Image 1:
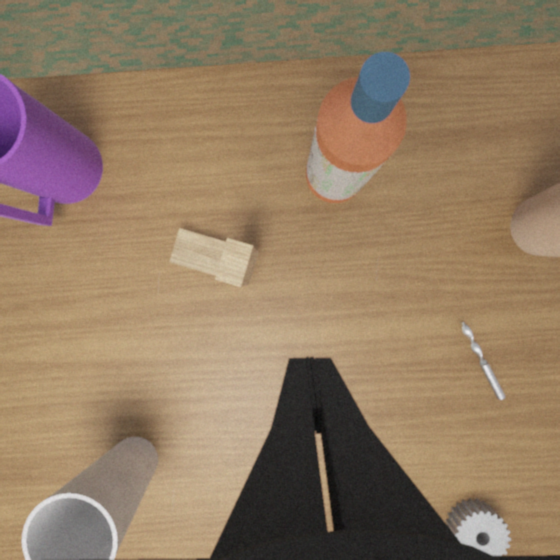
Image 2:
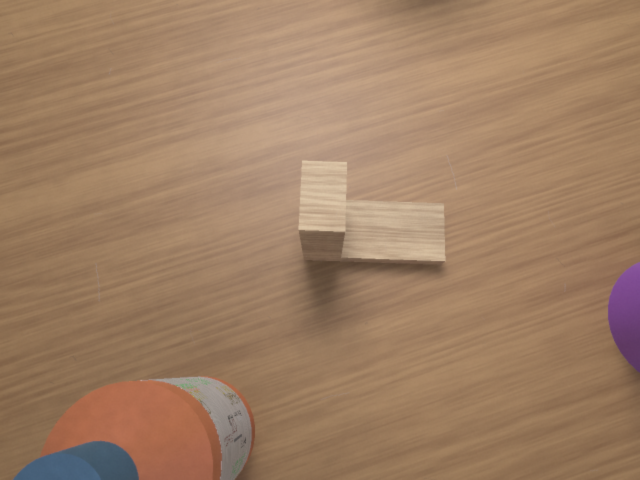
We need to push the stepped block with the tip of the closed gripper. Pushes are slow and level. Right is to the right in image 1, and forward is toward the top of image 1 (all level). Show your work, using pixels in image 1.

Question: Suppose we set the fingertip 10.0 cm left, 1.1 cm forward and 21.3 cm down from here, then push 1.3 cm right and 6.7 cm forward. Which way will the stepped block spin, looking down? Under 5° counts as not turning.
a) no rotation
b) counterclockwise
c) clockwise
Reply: Center of mass: [228, 261]
Path: [197, 299] to [209, 236]
Looking along the push, its line passes 2.8 cm left of the center of mass.
Pushing on the left turns it clockwise.
Answer: c
